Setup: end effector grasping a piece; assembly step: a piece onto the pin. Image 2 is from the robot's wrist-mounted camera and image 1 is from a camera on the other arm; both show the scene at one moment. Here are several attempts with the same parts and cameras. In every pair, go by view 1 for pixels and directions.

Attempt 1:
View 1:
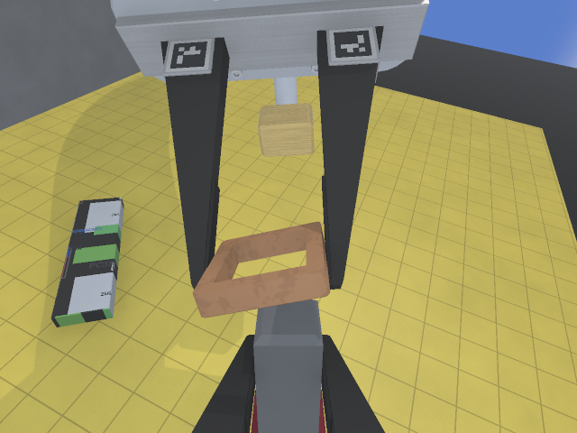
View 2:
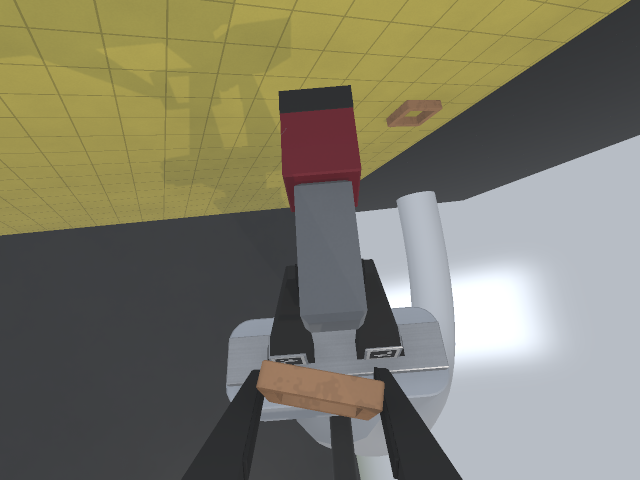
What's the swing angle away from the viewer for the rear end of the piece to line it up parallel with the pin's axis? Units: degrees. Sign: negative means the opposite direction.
-6.7
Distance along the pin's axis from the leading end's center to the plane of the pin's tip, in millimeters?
15 mm

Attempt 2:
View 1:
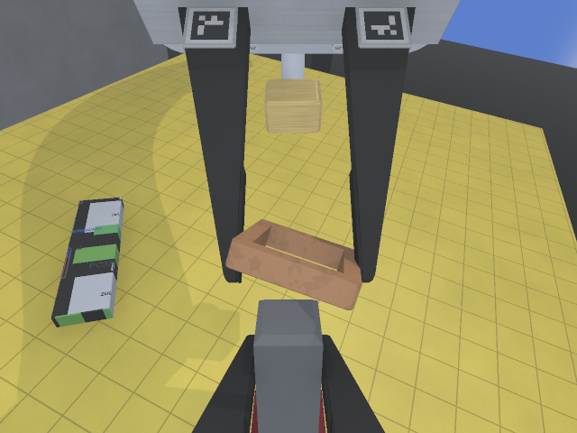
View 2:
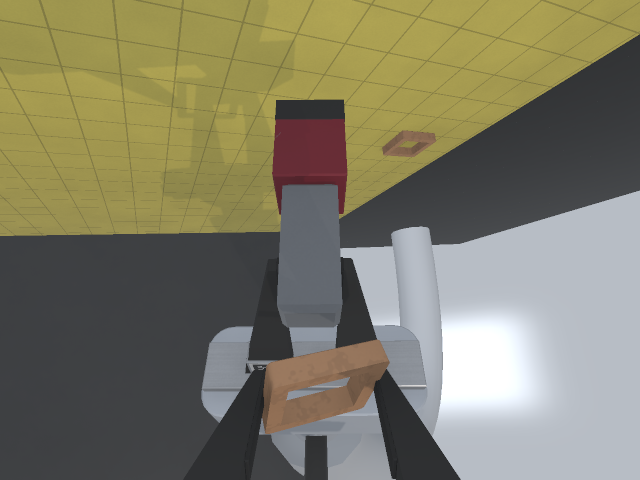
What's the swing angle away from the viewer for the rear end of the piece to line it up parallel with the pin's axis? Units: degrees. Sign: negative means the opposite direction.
-13.7
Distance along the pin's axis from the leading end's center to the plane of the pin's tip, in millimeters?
16 mm

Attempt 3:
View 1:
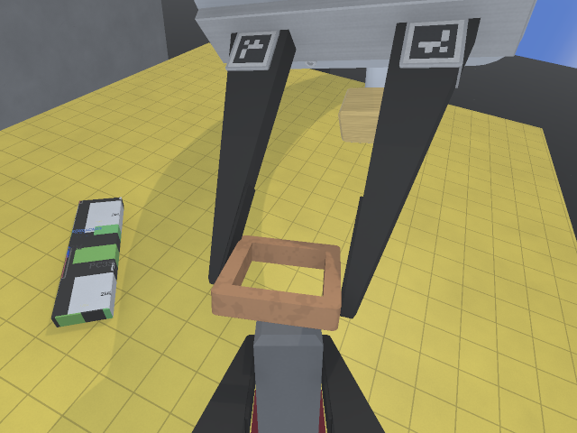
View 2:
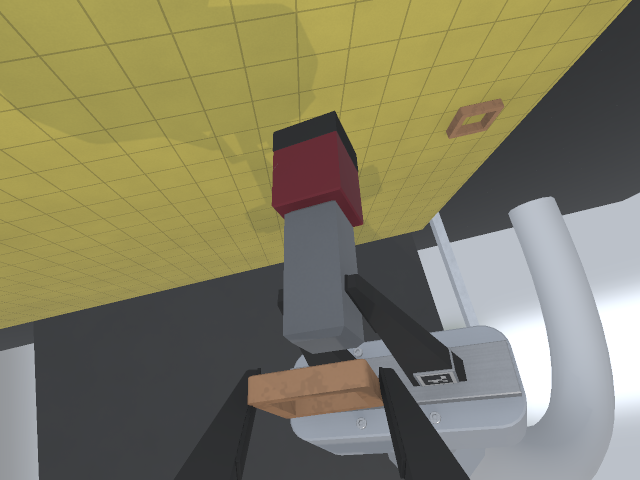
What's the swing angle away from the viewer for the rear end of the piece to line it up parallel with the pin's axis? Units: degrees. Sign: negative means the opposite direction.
-1.2
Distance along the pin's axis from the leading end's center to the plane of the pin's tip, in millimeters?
10 mm

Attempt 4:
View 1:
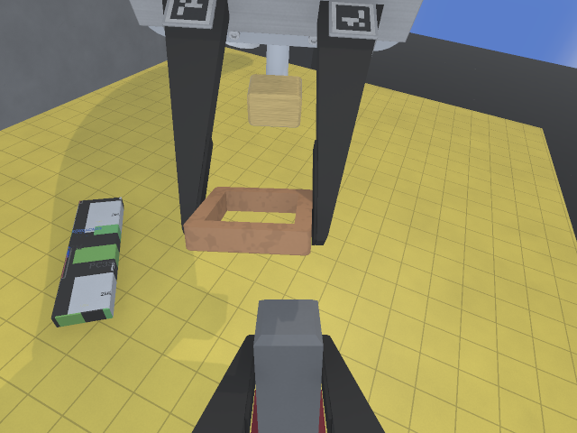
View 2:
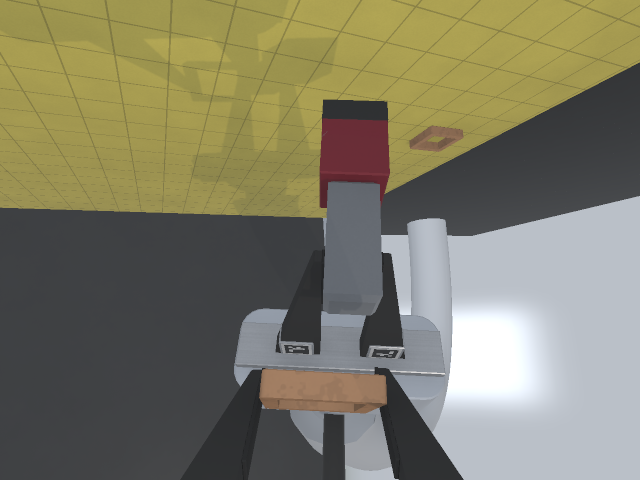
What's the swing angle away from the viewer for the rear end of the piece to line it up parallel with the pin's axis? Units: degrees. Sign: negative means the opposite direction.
-2.1
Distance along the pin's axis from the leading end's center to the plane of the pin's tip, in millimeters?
24 mm

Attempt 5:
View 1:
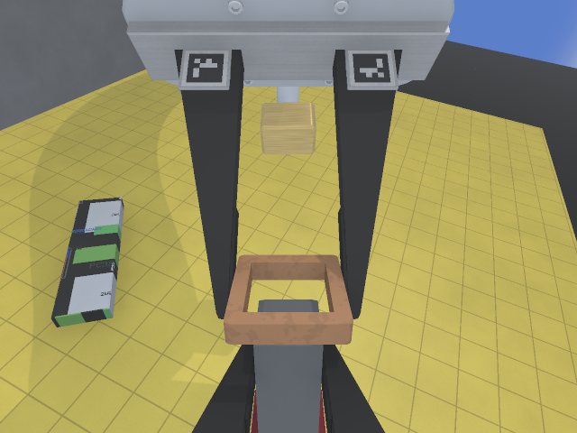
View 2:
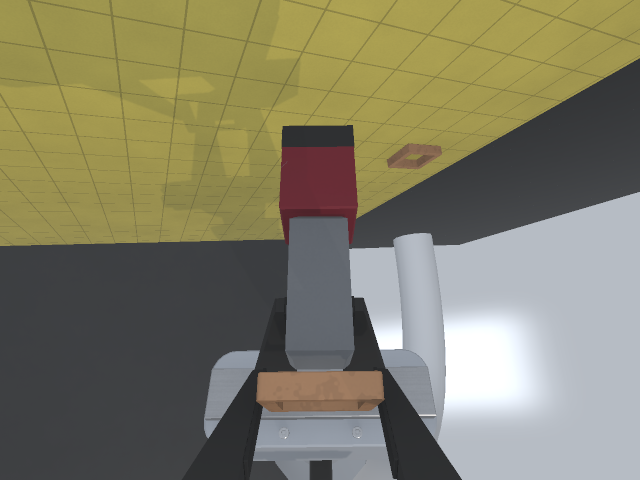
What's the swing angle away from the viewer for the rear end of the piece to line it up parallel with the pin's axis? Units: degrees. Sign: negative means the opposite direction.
0.0
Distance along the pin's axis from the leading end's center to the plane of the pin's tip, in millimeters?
4 mm
